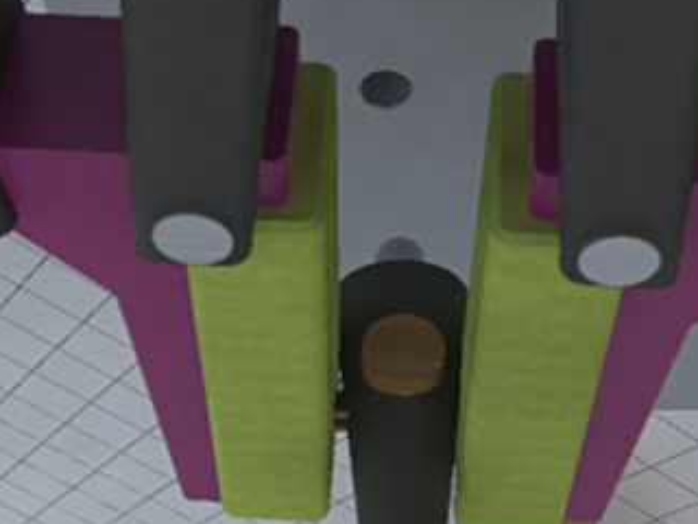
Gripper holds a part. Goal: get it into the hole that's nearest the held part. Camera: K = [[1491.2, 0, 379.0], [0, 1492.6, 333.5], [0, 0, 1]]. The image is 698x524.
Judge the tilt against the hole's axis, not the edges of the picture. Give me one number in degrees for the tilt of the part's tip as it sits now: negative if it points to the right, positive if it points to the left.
+2°

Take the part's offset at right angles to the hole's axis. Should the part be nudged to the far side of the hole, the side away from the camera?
Yes

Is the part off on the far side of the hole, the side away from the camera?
No

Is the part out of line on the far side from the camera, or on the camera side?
On the camera side, 2.6 mm.

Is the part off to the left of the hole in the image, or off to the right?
It's off to the right.

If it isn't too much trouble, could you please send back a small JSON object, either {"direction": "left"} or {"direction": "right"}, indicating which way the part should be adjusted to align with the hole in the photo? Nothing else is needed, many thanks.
{"direction": "left"}
